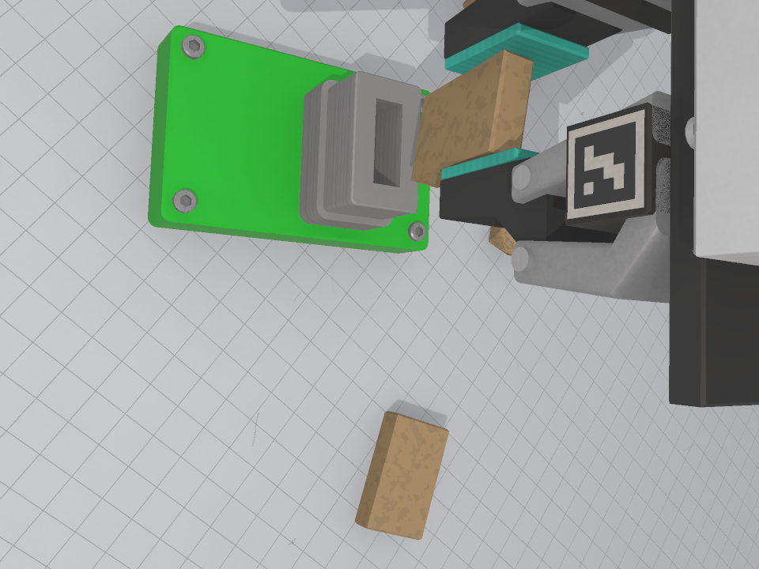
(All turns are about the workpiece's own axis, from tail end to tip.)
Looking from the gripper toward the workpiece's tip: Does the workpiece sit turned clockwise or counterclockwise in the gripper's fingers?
clockwise

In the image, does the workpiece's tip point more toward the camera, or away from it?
away
